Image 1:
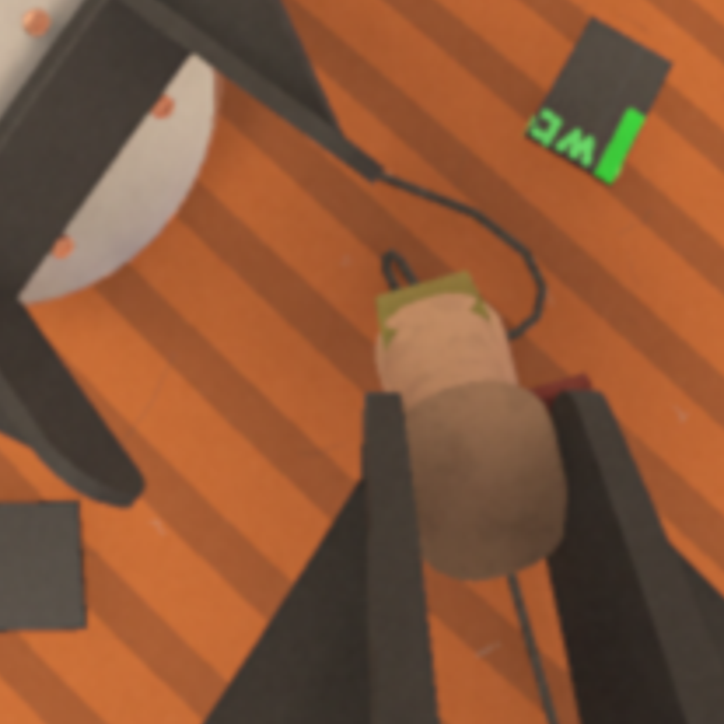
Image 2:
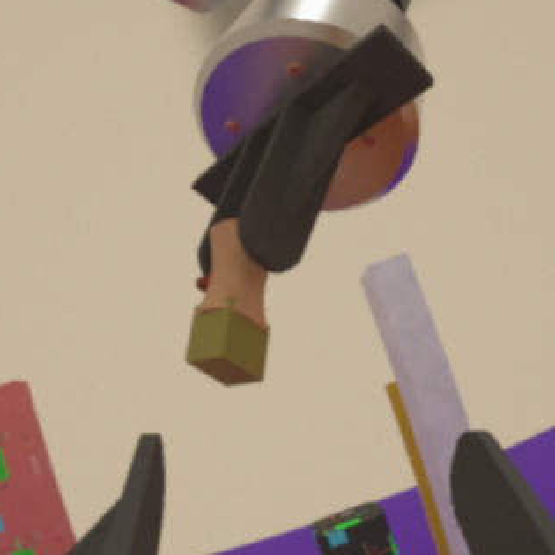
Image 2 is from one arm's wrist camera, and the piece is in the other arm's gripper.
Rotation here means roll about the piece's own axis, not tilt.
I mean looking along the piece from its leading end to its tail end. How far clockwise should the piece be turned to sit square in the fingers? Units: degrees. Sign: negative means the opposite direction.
-16.8
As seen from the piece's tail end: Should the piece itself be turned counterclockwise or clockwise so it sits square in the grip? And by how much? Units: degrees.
Clockwise, 16.8°
